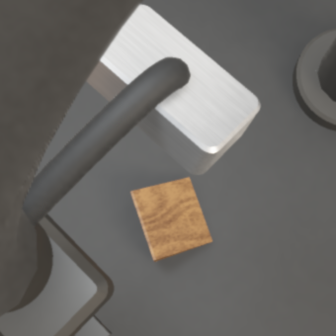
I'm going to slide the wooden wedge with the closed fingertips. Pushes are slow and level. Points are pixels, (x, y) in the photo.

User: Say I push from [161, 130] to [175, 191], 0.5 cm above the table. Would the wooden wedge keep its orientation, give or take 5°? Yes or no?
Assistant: No
